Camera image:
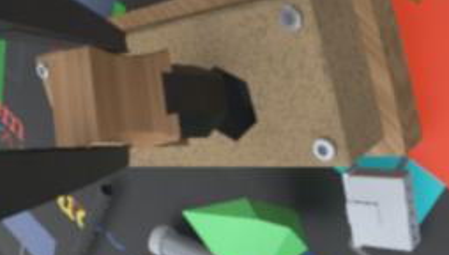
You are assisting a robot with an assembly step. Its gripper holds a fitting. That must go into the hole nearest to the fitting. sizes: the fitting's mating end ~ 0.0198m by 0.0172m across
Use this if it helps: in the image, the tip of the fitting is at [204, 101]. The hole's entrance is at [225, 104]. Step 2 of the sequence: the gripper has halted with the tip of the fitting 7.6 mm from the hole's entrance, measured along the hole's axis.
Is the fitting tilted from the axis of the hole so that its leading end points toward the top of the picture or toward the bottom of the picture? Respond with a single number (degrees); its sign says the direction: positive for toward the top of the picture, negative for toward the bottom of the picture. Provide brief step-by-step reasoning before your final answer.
Leading end at [204, 101]
30 mm back along its center line: [115, 99]
If it were straight, that would be at [123, 142]
The difference has a component of 41.6 px toward the top of the picture
At about 4.19 px/mm, that's 41.6 / 4.19 = 9.9 mm
Its rear end leans asin(9.9 / 30) = 19° that way, so its leading end points toward the bottom of the picture
=> -19

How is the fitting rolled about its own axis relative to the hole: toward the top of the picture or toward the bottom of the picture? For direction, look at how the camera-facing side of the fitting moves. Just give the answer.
up

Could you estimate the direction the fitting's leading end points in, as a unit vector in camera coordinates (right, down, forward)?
[0.77, -0.01, 0.63]

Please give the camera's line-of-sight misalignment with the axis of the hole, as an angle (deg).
45

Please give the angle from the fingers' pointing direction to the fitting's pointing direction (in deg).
21

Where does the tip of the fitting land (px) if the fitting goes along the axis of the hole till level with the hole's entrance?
[222, 92]

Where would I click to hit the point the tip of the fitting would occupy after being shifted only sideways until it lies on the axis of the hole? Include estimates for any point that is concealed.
[208, 113]
